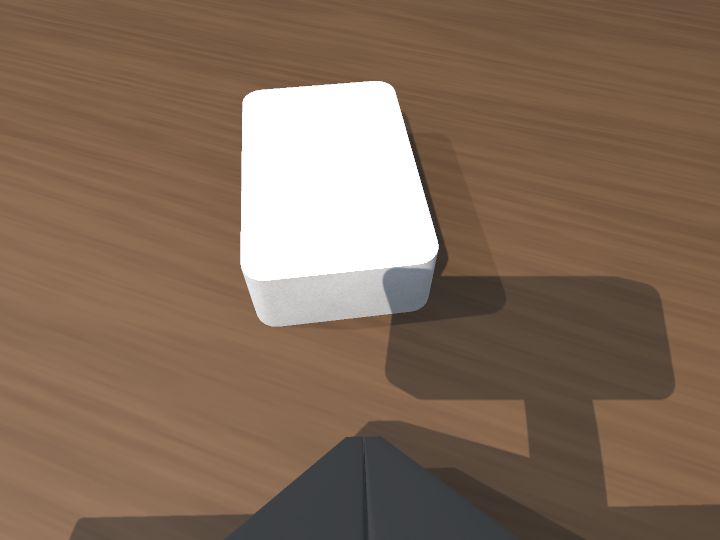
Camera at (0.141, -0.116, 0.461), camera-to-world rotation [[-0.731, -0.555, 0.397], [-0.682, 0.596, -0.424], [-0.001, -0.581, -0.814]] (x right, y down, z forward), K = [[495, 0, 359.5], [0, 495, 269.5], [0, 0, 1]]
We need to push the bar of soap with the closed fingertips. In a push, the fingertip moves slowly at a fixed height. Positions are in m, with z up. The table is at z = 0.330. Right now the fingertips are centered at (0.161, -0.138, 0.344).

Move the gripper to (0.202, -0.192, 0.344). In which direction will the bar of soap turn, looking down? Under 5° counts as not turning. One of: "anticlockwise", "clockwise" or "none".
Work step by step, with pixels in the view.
The push goes from (363, 460) to (382, 232).
In the view, it goes mostly up.
The center of mass is at (330, 192).
The push's line passes right of the center of mass.
Pushing up, right of the center of mass, turns it counterclockwise.
Answer: anticlockwise
